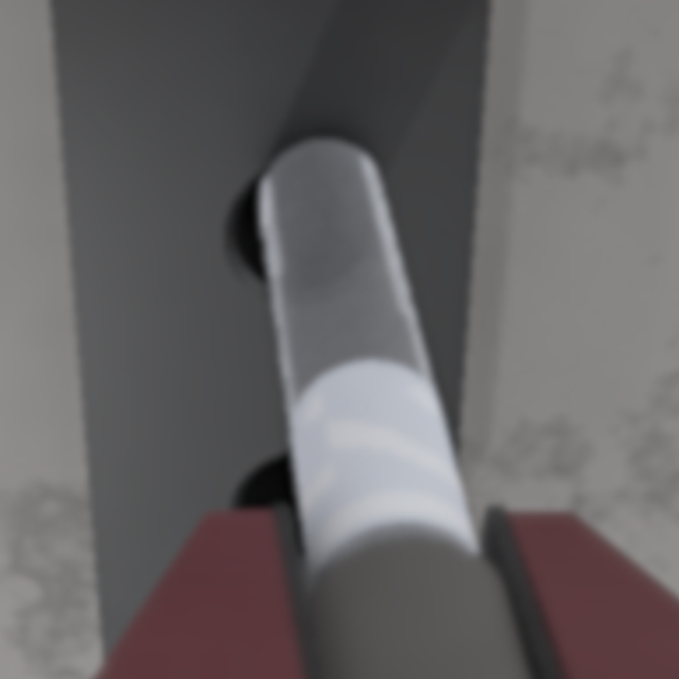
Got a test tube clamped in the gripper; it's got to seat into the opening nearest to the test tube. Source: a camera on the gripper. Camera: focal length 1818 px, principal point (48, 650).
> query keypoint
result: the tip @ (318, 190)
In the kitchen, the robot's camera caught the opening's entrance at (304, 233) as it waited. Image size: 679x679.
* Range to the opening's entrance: 13.2 cm
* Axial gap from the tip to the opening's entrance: 0.8 mm
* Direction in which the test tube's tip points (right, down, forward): [0.03, -0.63, 0.78]
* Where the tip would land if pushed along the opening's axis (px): (317, 185)

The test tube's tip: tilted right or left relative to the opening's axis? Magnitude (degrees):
Right, 1 deg
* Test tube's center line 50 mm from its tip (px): (410, 649)

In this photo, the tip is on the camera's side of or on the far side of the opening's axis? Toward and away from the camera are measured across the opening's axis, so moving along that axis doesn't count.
Camera's side

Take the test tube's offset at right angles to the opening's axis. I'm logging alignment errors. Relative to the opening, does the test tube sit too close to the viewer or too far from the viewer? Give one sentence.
It sits too close to the viewer.
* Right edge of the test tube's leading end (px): (371, 176)
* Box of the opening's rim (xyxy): [234, 167, 374, 296]
